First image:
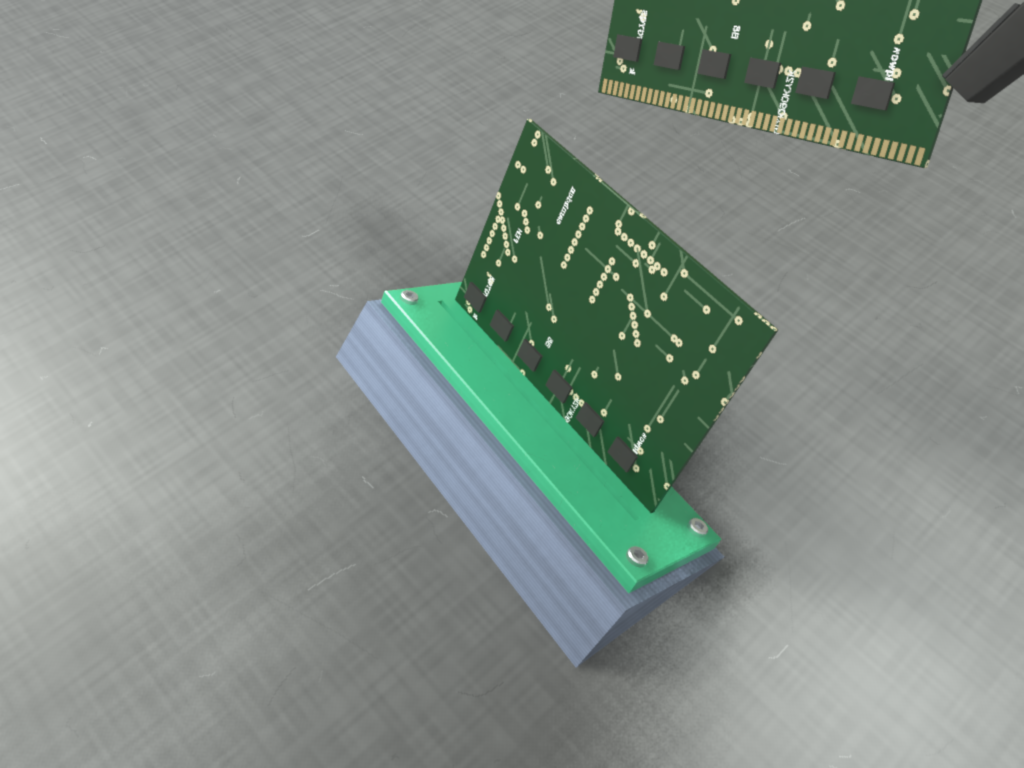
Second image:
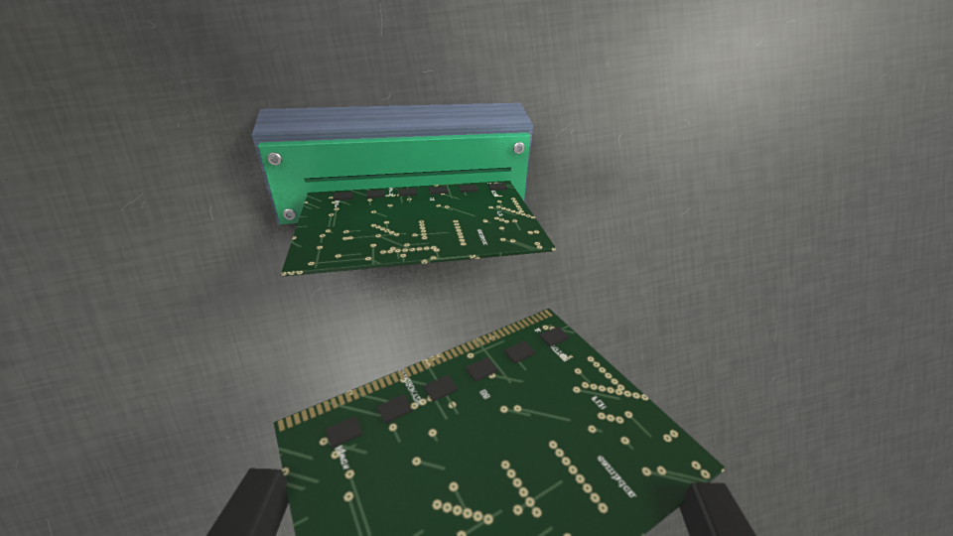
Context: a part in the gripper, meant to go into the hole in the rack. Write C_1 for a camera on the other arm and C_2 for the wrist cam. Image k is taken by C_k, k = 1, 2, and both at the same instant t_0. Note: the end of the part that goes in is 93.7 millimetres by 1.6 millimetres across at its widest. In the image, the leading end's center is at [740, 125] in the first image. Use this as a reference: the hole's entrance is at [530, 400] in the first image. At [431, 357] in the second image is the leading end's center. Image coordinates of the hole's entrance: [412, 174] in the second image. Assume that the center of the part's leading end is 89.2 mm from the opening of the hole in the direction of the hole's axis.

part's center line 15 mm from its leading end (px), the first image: [756, 62]
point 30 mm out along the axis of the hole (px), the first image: [571, 319]
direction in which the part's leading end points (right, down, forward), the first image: [-0.15, 0.91, 0.39]
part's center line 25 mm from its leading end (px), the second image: [470, 417]
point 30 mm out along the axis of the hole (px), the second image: [417, 202]
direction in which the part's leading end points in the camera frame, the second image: [-0.50, -0.50, 0.71]
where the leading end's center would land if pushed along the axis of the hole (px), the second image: [412, 225]
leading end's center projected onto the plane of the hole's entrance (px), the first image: [594, 389]
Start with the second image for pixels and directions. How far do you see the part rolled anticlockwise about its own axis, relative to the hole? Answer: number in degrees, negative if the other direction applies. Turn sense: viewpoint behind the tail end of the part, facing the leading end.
1
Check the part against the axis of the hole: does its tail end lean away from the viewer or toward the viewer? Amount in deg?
away, 2 degrees
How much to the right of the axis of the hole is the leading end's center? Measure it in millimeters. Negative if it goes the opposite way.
-4.1
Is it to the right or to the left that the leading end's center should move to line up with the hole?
right
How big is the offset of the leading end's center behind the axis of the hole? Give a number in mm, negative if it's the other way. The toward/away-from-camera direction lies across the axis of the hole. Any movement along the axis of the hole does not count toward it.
25.8
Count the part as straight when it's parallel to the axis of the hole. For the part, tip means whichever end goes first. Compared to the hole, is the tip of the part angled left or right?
Left.
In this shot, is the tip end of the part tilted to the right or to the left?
It's tilted to the left.
